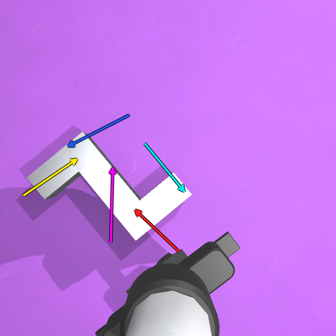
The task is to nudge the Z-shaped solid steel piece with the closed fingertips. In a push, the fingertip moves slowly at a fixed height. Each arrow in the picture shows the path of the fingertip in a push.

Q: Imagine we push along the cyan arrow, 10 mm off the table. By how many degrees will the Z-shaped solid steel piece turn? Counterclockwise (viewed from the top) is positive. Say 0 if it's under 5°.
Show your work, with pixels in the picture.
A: The push goes from [145, 143] to [183, 190].
In the picture, it goes mostly down.
The center of mass is at [111, 185].
The push's line passes right of the center of mass.
Pushing down, right of the center of mass, turns it clockwise.
Answer: -15
